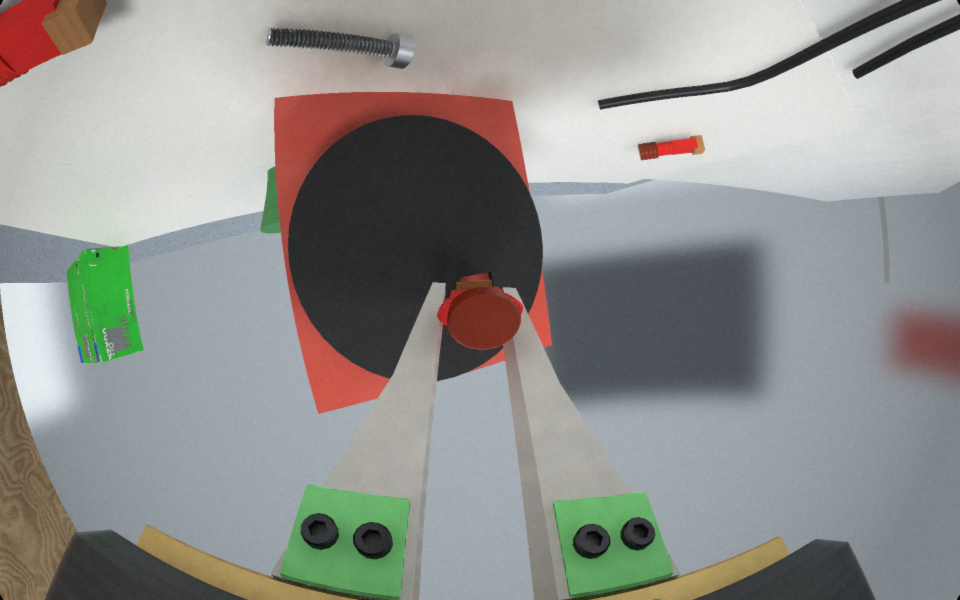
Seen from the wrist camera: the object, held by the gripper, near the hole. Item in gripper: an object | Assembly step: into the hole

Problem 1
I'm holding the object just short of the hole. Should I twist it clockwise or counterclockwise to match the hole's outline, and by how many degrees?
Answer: Counterclockwise, 4 degrees.
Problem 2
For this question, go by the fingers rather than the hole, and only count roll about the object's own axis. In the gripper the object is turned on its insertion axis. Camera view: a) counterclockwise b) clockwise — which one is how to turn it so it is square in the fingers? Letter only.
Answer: b
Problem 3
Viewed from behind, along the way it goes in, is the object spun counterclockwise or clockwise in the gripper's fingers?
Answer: counterclockwise
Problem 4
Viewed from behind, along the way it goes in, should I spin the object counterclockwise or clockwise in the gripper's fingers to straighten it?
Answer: clockwise
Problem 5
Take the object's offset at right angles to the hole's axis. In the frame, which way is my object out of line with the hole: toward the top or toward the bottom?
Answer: bottom
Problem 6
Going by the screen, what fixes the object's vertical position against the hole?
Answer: Bring it higher
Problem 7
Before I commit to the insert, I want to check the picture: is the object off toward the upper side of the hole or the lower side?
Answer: It's off toward the lower side in the picture.
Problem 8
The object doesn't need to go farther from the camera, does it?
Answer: Yes, it does.
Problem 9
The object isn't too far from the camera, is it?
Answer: No, it isn't.
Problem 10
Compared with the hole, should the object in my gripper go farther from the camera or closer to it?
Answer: It should go farther from the camera.
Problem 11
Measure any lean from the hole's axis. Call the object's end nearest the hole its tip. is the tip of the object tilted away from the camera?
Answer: yes
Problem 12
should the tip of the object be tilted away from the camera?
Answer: no
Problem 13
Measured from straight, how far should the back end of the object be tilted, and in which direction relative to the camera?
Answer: 25°, away from the camera
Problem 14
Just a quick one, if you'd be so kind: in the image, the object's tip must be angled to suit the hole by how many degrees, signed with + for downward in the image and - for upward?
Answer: +6°
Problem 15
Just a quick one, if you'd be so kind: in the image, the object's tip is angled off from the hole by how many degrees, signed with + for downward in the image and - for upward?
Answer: -6°
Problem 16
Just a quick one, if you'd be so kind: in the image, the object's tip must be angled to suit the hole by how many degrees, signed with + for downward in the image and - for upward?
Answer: +6°
